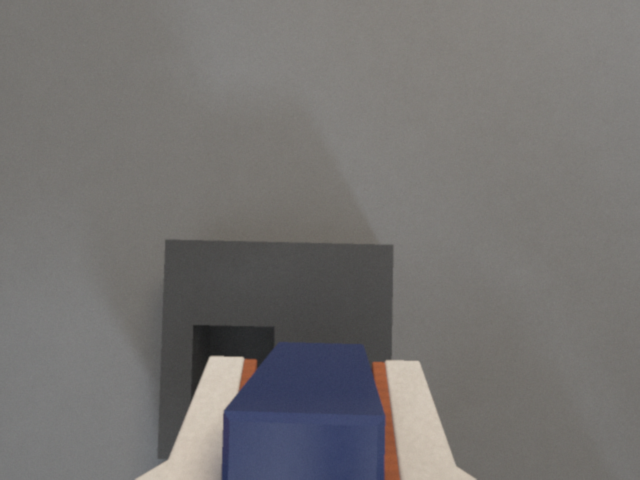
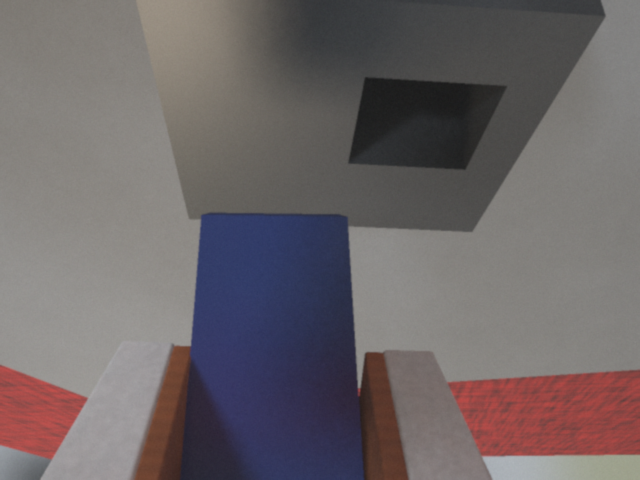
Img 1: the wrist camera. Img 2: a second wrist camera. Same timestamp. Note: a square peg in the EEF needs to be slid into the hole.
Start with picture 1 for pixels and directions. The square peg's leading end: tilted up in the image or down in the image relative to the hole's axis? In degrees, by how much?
0°

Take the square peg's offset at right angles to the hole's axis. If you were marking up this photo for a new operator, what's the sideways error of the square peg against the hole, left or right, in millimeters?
Right, 20 mm

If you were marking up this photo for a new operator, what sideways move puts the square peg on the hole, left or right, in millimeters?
Left, 20 mm

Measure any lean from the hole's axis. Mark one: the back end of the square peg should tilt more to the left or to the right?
right

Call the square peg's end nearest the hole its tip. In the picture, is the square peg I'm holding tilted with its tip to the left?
No

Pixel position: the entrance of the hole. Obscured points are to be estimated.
[232, 366]

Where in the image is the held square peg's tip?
[320, 384]

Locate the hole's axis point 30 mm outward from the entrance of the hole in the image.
[209, 394]

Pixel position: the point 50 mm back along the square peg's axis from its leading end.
[305, 473]

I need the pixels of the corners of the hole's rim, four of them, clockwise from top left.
[193, 324], [274, 326], [272, 409], [190, 407]

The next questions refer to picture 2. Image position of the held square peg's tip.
[274, 243]

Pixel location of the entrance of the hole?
[420, 128]

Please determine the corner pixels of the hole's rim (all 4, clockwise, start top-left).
[364, 77], [507, 85], [465, 169], [347, 163]

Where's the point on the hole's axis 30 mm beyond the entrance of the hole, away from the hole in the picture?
[438, 320]

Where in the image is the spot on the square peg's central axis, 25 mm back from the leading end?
[273, 447]

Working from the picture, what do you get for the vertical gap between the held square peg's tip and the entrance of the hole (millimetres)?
20 mm

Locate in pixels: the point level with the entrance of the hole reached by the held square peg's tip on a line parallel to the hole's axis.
[281, 121]

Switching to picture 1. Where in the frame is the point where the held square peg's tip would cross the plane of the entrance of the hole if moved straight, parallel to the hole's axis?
[319, 367]
